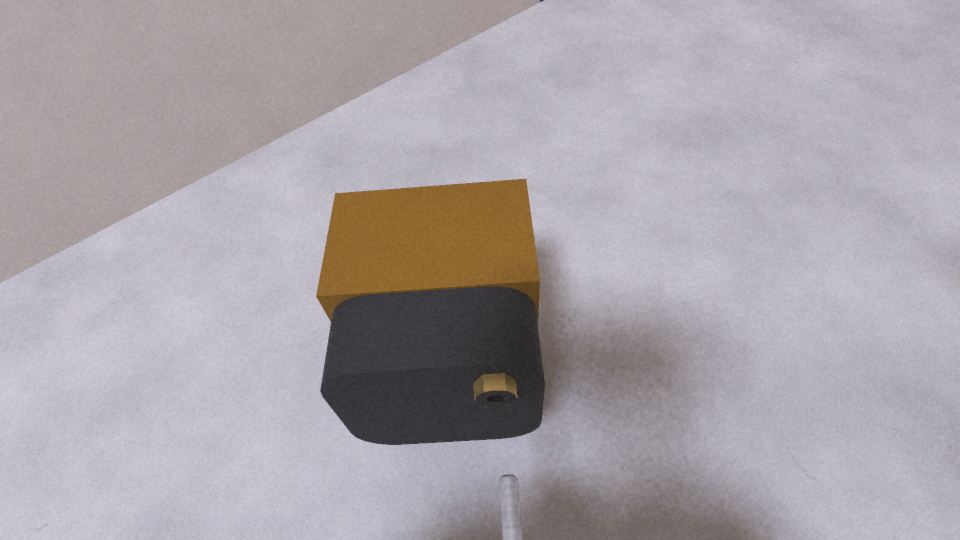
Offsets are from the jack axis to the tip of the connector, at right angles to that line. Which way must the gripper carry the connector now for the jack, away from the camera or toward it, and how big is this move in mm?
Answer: Away from the camera, 1.5 mm.

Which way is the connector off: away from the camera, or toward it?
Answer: toward

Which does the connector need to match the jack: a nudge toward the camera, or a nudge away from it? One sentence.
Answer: It needs a nudge away from the camera.

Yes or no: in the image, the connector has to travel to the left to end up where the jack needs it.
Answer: Yes
